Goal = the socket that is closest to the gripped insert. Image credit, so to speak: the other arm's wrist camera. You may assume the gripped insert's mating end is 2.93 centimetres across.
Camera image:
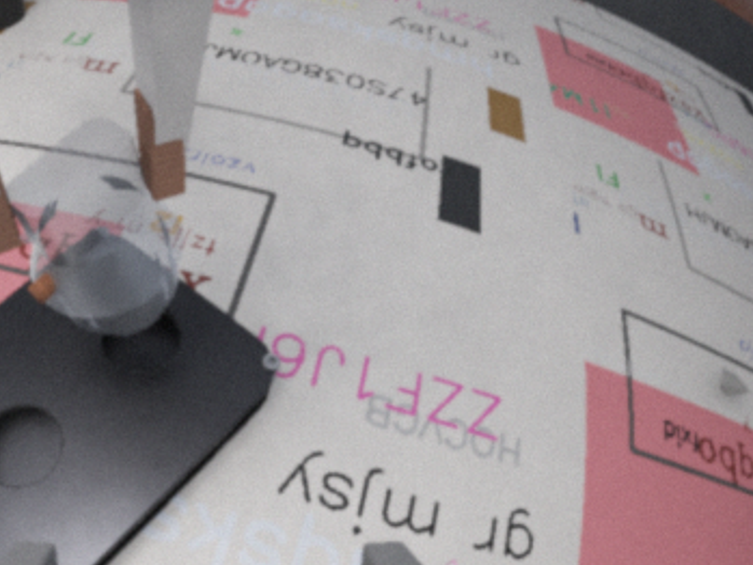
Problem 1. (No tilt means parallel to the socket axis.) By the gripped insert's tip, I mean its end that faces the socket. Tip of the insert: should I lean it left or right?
Left.
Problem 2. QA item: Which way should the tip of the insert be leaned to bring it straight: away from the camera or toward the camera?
The tip should be leaned 2° toward the camera.
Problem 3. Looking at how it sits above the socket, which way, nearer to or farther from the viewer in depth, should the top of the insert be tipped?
Away from the viewer
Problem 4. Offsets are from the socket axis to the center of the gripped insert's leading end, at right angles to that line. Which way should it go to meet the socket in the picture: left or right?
Right
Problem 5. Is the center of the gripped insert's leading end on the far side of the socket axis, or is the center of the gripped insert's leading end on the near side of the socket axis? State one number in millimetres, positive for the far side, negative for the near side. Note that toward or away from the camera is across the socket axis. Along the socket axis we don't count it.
1
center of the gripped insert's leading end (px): (126, 299)
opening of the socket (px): (140, 335)
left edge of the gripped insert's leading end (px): (87, 308)
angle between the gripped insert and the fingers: 8 degrees
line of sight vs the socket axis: 32 degrees
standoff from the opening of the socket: 23 mm
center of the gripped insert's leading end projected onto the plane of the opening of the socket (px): (132, 334)
